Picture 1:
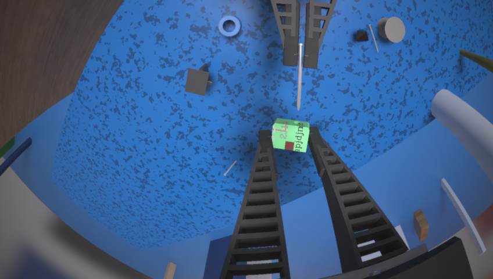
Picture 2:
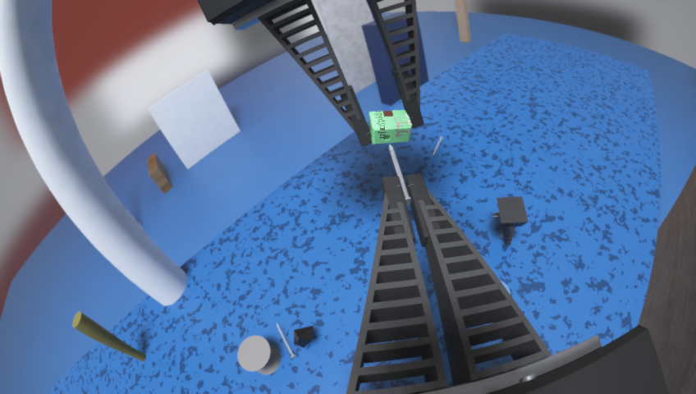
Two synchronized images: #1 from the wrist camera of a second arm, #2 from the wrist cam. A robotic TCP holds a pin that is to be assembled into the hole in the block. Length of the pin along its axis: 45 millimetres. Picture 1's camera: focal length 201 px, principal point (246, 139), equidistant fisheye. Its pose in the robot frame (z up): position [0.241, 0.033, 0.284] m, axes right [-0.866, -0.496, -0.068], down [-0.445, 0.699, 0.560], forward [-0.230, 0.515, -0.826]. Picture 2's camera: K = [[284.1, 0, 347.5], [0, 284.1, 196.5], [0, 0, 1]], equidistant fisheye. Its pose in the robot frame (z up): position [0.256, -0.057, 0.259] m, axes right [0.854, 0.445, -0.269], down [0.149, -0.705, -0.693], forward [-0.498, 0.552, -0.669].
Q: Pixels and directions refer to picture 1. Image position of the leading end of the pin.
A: (298, 111)

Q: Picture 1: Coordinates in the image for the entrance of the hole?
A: (297, 122)

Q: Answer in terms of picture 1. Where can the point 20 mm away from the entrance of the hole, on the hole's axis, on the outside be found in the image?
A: (300, 95)

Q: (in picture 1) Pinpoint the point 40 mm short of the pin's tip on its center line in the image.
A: (300, 51)

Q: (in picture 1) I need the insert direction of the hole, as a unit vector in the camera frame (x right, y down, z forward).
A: [-0.02, 0.90, 0.43]

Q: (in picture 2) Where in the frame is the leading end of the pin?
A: (389, 144)

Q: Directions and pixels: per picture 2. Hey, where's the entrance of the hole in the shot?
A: (386, 137)

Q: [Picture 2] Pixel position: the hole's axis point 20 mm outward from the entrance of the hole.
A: (392, 159)

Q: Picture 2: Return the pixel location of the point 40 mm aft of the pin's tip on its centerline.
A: (405, 194)

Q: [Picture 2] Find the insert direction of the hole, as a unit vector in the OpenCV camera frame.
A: [-0.07, -0.79, 0.61]

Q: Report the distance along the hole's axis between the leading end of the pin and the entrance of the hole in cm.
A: 0.94 cm

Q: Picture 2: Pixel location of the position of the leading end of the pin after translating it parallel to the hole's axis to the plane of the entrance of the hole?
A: (387, 134)

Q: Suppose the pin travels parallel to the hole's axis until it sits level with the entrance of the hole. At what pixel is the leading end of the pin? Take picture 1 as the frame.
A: (296, 123)

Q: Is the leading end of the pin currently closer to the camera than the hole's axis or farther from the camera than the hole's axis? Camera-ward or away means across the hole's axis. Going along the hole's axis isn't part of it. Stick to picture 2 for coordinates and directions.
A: closer

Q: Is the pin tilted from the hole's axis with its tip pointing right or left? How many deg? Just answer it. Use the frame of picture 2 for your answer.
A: left, 3°

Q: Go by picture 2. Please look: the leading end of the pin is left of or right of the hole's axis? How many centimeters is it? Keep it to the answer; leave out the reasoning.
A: right, 0.08 cm

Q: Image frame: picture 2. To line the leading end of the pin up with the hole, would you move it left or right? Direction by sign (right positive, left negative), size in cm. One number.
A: -0.08

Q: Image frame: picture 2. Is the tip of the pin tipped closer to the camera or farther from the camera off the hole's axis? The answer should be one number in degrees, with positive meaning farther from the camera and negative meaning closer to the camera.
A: 1

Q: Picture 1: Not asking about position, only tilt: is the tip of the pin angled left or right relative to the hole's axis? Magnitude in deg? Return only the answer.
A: right, 3°

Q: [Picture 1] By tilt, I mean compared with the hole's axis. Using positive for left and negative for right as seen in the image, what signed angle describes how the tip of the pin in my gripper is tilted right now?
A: -3°
